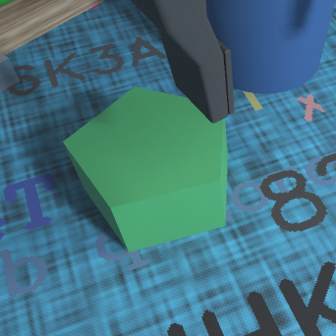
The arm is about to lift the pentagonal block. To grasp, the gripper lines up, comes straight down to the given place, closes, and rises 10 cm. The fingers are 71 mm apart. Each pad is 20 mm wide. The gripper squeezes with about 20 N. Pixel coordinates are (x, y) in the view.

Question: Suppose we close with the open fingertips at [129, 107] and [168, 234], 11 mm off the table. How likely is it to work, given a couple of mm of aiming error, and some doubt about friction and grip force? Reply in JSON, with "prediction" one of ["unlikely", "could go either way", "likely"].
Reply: {"prediction": "likely"}
